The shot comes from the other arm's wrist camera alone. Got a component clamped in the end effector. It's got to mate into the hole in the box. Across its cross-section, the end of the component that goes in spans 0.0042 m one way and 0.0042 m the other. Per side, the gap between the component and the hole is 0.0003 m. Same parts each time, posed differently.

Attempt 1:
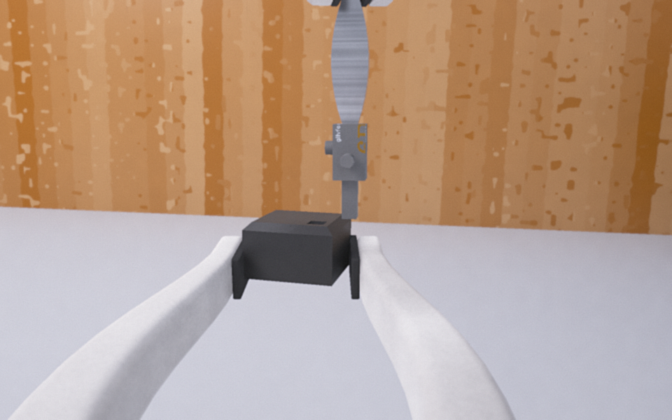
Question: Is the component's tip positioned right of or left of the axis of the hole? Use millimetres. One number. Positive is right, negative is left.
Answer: +9
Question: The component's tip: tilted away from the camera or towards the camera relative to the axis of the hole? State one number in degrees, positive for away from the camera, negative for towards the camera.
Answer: 0
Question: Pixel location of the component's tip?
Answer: (349, 217)

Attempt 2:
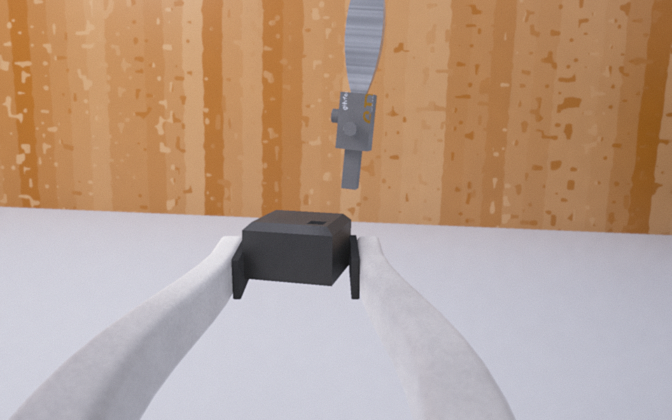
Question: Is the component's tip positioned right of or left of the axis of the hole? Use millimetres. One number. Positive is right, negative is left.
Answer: +9
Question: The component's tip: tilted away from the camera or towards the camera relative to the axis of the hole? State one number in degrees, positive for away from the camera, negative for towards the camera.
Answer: 0
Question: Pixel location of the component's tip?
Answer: (349, 188)

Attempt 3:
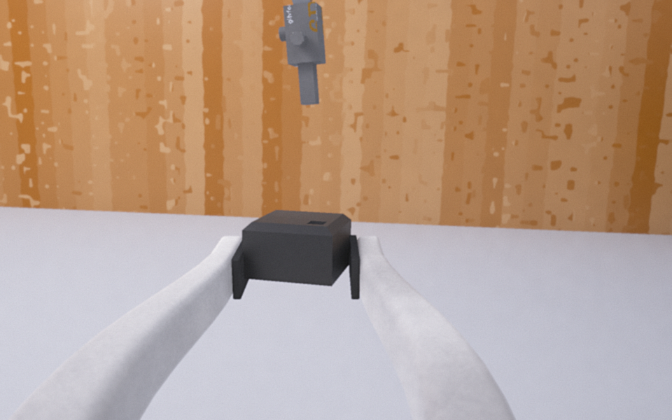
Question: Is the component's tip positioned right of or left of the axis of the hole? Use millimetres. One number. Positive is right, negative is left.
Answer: -2
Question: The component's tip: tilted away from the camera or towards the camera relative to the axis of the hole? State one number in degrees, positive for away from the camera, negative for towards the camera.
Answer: -3
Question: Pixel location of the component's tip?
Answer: (310, 104)
